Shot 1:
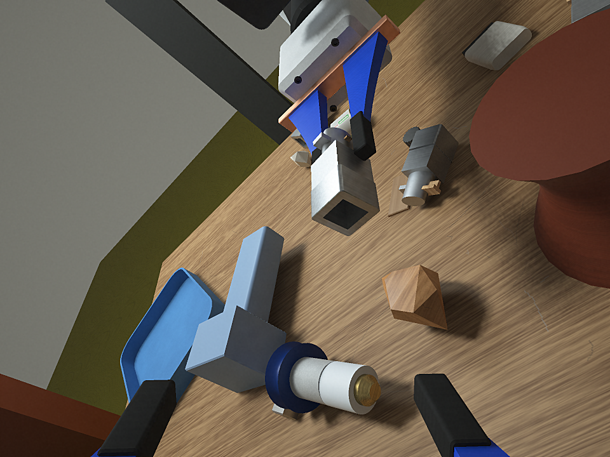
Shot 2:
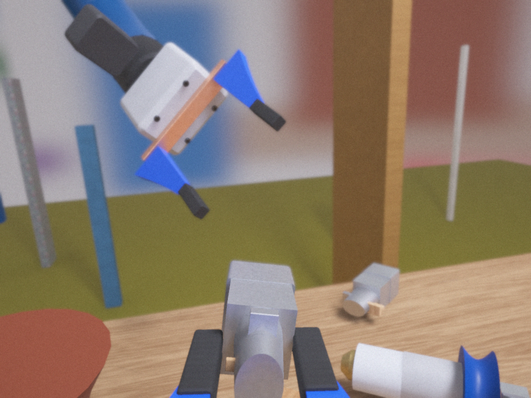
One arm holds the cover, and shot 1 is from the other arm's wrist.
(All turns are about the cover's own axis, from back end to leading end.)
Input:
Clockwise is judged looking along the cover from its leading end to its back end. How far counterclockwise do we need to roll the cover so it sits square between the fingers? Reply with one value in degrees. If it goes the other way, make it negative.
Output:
-7.2
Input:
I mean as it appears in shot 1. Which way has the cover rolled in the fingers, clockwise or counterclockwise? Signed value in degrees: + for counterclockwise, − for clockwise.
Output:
7.2
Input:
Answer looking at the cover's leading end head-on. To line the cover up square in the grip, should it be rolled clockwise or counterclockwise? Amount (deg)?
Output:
7.2 deg clockwise
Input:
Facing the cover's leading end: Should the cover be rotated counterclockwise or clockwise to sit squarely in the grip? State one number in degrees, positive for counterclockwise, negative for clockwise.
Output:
-7.2
